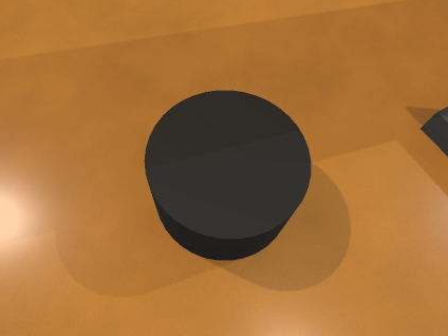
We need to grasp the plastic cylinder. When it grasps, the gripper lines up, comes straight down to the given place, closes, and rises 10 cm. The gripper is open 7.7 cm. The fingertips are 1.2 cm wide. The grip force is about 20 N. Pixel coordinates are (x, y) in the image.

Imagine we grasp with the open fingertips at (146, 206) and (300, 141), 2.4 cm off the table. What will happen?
It's held firmly, and lifts cleanly.
